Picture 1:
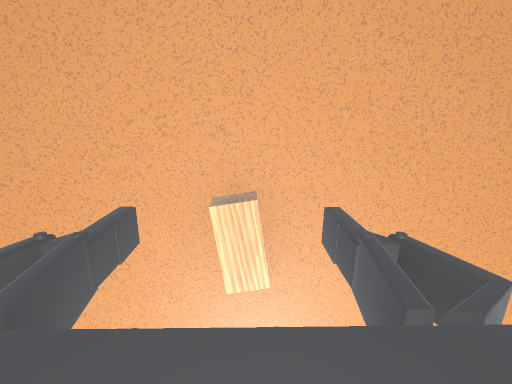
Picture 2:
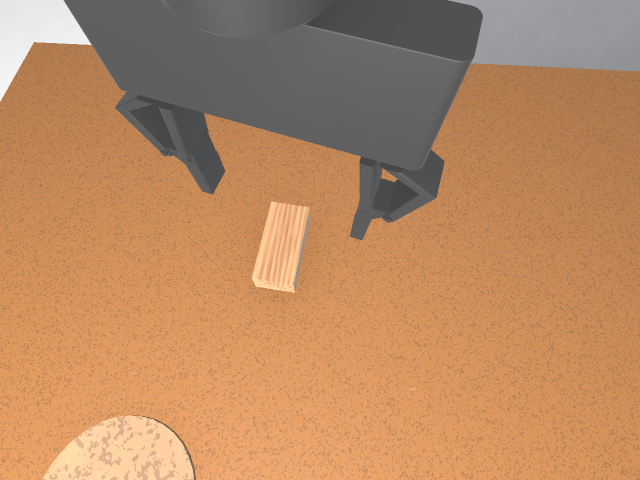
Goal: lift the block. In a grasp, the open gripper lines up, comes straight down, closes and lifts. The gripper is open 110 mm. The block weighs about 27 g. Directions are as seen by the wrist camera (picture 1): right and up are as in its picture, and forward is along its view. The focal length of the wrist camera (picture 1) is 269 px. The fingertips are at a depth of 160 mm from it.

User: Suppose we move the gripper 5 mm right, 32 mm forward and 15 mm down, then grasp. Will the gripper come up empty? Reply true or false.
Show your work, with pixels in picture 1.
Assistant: Open fingertips: (164, 241) and (318, 240)
Their height above the table: 11 mm
Way in: clear.
The fingers overlap it by 11 mm from their tips.
Width at the pads: 34 mm
Once gripped, the pads press on it head-on.
Weight: about 27 g
Center of mass: (241, 242), 1 mm horizontally from the middle of where it's gripped
The pads can hold that.
Answer: false
